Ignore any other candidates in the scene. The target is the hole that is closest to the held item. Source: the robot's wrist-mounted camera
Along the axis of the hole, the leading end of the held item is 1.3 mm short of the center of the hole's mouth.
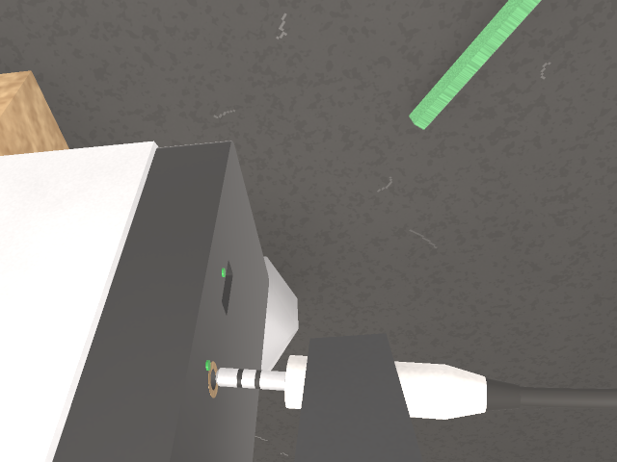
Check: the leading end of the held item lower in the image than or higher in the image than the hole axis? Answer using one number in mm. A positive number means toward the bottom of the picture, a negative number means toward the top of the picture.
-0.5

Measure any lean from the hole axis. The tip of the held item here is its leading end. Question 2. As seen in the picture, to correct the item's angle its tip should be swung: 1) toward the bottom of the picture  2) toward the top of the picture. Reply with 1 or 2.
1

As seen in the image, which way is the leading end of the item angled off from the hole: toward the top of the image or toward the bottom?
top

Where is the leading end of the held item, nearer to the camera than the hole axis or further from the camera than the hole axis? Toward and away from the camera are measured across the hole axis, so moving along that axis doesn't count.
Nearer

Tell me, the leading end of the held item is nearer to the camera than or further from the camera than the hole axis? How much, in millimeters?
1.5 mm nearer

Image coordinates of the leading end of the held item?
(217,376)

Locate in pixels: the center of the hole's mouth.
(213,379)

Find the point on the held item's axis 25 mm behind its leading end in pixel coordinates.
(346,385)

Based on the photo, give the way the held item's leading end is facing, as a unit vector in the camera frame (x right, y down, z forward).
[-0.99, -0.03, 0.13]

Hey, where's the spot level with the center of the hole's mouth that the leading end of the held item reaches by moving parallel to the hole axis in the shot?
(211,376)

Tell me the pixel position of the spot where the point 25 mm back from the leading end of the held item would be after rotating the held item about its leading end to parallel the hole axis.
(346,370)
